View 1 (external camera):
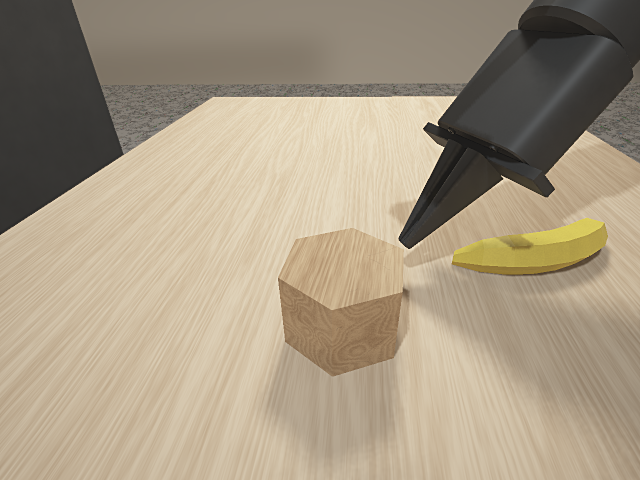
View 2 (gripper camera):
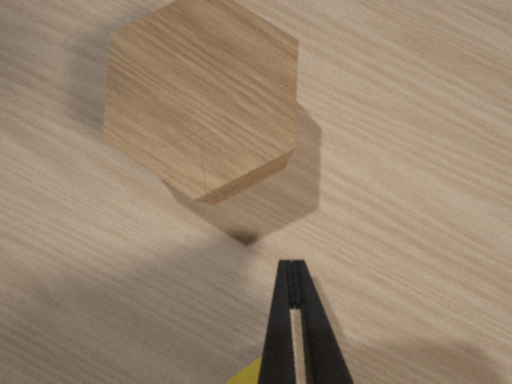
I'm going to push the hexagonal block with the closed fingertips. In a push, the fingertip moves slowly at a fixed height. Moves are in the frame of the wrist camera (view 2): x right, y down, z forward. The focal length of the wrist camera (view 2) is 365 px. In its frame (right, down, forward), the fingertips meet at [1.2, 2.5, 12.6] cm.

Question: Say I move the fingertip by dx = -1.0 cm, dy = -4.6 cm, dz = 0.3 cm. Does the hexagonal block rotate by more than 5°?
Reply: Yes.

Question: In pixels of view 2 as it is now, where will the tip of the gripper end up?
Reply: [262, 131]

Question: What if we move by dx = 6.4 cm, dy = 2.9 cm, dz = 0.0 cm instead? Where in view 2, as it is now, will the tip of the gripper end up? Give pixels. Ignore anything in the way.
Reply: [477, 347]

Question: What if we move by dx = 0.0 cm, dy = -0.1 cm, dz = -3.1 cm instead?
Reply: [302, 283]
